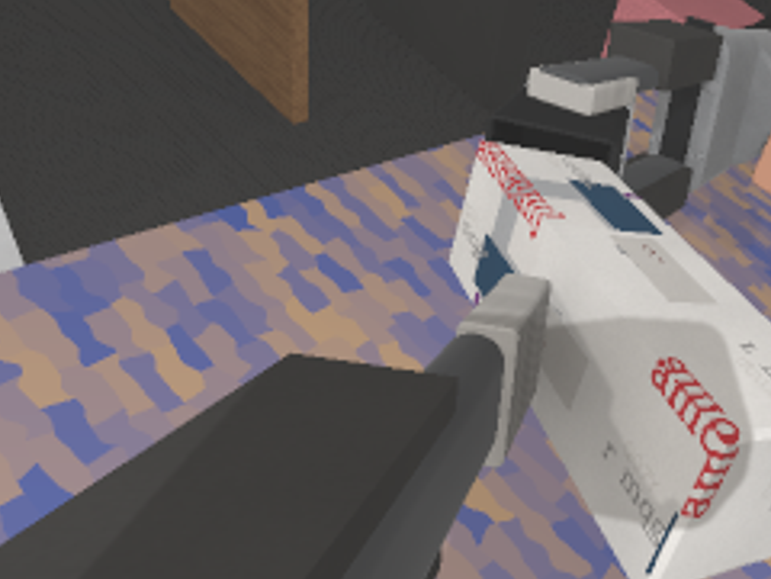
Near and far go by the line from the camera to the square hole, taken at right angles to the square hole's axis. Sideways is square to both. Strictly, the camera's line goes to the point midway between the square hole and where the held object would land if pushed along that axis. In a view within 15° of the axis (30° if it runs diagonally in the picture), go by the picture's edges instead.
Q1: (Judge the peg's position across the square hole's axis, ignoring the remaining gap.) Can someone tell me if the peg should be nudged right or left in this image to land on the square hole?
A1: It should be nudged right.

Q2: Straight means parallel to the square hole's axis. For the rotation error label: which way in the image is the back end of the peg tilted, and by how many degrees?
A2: Right, 32.2°

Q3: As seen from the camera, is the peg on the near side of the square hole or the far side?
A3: near

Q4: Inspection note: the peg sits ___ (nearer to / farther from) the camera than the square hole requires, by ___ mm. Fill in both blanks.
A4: Nearer to, 3.0 mm

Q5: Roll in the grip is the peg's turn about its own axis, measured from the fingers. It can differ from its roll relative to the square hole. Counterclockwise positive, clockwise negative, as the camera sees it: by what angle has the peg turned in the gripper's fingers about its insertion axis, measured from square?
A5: -13.3°

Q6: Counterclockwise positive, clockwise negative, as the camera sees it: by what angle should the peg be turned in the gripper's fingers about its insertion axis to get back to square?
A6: 13.3°

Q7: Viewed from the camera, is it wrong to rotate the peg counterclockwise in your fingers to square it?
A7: No

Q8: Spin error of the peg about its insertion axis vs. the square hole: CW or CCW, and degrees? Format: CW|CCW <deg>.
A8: CW 9.6

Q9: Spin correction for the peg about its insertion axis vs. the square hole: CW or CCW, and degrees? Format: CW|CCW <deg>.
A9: CCW 9.6
